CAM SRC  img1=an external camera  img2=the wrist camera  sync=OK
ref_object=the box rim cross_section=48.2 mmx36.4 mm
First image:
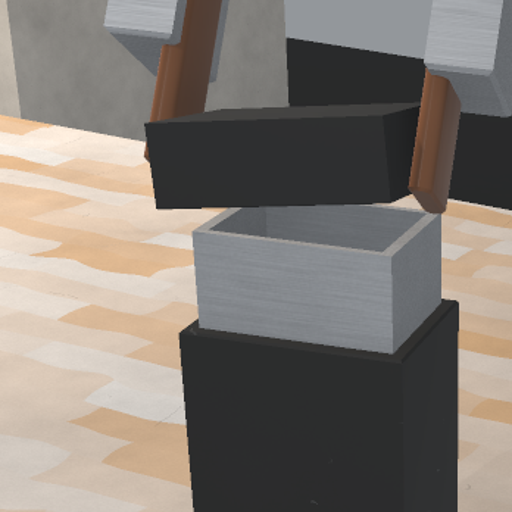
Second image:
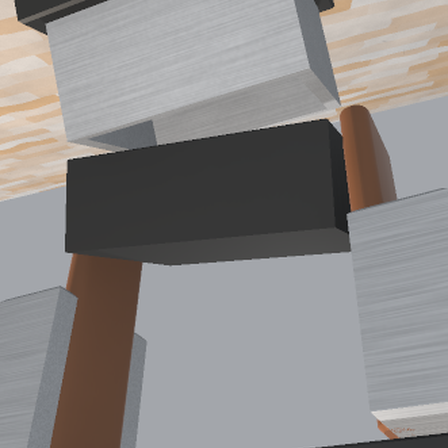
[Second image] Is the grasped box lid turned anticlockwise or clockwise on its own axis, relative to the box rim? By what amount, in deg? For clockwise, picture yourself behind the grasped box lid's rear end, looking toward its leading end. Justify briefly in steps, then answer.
Across its leading end, its midline runs from x=125, y=179 to x=353, y=147
Matched to the box rim, that would run from x=121, y=178 to x=354, y=149
So it's rolled about 3° anticlockwise
=> 3 degrees anticlockwise
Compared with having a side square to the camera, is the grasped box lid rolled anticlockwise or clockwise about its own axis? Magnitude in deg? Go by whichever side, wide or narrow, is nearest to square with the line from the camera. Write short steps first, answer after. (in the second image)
Across its leading end, its midline runs from x=125, y=179 to x=353, y=147
Square to the camera, that would run from x=106, y=168 to x=353, y=160
So it's rolled about 23° anticlockwise
=> 23 degrees anticlockwise
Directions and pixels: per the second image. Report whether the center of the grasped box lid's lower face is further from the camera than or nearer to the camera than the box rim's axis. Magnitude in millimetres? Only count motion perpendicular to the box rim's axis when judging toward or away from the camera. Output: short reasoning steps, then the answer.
The second image: leading end at x=230, y=164, box rim at x=216, y=122
The first image: leading end at x=305, y=194, box rim at x=321, y=221
Let g be the gap along the axis, d the offset away from the second image's camera, and s the offset to the right in the second image
s ≈ 1.2 mm
In the second image it looks 9.5 mm out along the axis: 0.97 g + 0.23 d = 9.5
In the first image it looks -3.3 mm across the axis (right is positive): -0.64 d + 0.76 s = -3.3
Solving: g = 8.2 mm, d = 6.6 mm
=> 6.6 mm further
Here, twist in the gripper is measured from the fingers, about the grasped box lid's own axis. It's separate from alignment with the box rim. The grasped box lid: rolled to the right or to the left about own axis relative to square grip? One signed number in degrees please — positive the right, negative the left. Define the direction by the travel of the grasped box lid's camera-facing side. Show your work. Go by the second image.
Across its leading end, its midline runs from x=125, y=179 to x=353, y=147
Square in the fingers, that would run from x=127, y=180 to x=352, y=146
So it's rolled about 2° to the right
=> 2
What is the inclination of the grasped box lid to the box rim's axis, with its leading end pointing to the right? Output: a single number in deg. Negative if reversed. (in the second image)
10
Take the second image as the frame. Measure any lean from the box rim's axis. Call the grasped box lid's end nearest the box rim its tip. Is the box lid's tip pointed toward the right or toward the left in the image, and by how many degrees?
Toward the right, 10°
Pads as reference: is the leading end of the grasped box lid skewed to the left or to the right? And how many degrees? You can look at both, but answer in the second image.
8 degrees right
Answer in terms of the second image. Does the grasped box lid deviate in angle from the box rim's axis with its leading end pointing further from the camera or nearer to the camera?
Further
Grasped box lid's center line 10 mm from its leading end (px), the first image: x=300, y=151
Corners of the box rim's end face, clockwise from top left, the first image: x=191, y=231, x=257, y=189, x=441, y=212, x=391, y=256
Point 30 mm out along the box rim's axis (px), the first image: x=316, y=95
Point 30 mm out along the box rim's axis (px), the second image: x=246, y=264
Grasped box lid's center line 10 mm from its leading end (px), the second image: x=232, y=209
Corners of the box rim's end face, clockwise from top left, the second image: x=67, y=141, x=309, y=67, x=341, y=106, x=153, y=159
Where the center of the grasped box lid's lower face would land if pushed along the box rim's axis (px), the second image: x=223, y=128
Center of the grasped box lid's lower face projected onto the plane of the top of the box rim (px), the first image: x=306, y=228
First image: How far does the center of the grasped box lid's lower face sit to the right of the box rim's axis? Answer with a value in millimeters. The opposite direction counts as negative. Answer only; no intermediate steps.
-3.3
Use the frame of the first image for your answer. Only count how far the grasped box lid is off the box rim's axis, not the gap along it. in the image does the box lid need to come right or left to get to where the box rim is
right
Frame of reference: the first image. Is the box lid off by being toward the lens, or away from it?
Toward the lens, 5.8 mm.
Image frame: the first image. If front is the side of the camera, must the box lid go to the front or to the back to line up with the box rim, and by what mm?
To the back, 5.8 mm.
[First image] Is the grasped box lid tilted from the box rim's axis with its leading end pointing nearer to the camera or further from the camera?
Nearer
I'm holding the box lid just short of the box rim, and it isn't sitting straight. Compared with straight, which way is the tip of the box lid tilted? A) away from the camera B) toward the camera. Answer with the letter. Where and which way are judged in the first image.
B
